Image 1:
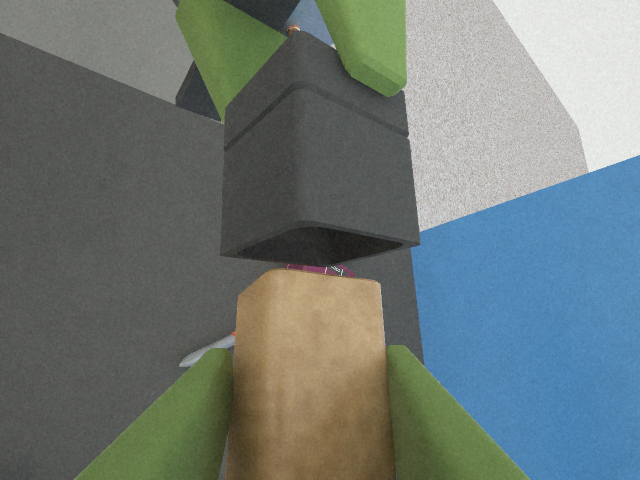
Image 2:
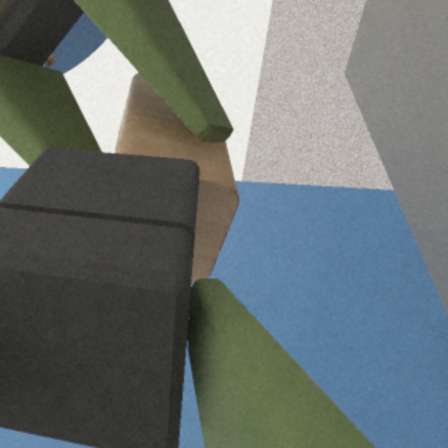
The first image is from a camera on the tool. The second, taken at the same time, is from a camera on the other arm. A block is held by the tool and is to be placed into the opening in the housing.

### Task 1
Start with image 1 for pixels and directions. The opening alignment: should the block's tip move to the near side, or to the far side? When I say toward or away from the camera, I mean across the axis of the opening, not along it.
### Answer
near side
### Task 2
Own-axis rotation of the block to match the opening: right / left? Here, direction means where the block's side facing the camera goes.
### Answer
right
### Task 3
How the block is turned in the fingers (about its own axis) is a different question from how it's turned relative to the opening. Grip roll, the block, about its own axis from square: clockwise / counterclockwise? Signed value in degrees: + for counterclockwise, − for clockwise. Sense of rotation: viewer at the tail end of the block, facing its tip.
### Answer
-27
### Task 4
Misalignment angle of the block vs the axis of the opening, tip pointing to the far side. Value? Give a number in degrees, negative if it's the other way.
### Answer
8
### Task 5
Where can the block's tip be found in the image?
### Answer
(306, 289)
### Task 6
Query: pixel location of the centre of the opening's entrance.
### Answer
(318, 250)
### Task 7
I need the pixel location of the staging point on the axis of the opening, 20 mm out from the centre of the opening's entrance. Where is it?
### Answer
(321, 346)
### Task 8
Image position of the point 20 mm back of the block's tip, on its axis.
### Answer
(306, 379)
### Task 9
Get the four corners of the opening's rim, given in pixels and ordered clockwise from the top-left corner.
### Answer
(228, 255), (305, 223), (411, 244), (326, 266)
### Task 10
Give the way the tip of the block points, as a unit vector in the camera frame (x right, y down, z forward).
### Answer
[-0.02, -0.92, 0.38]
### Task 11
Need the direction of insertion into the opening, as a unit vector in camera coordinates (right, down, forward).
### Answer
[-0.04, -0.97, 0.25]
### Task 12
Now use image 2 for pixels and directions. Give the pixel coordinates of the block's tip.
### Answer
(164, 227)
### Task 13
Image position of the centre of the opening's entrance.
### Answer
(116, 224)
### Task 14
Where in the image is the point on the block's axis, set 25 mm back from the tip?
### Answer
(164, 169)
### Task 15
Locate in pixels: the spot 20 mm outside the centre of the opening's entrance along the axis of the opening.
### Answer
(131, 183)
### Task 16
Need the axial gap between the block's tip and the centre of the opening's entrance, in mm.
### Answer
7.2 mm
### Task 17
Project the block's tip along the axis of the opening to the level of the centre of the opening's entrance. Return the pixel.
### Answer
(161, 245)
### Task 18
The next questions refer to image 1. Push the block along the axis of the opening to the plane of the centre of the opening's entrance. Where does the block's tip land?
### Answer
(305, 259)
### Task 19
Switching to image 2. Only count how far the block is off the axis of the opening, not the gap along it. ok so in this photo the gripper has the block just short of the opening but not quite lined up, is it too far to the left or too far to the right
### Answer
too far to the right
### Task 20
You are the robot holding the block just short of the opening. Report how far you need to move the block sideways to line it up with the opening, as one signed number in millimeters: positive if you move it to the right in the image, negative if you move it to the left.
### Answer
-9.9 mm
